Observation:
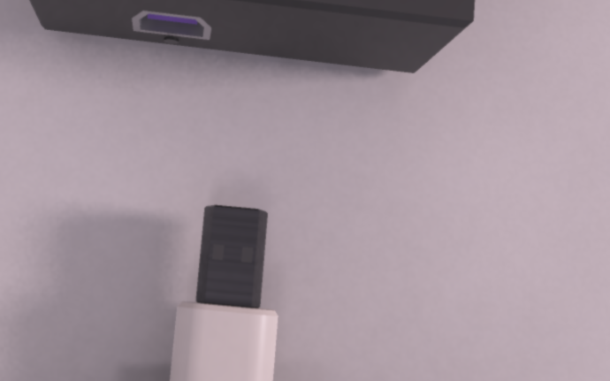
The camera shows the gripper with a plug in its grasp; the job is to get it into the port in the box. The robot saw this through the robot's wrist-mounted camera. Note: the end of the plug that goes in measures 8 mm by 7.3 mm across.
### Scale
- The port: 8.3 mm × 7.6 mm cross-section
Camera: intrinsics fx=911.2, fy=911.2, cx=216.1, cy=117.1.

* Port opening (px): (171, 24)
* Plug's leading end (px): (236, 209)
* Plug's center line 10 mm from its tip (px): (229, 289)
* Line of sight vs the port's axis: 74 degrees
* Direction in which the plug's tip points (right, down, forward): [0.09, -0.98, 0.18]
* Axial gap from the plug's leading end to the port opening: 22.2 mm
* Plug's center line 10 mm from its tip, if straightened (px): (227, 289)
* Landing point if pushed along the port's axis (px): (253, 40)
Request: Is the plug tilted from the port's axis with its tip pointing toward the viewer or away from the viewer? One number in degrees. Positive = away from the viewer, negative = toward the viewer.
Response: 0
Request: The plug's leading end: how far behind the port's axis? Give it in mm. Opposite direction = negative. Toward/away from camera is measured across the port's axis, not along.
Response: 2.7
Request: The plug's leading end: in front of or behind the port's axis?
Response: Behind
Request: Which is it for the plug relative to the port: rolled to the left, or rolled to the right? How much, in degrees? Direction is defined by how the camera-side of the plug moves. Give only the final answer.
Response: 3 degrees left
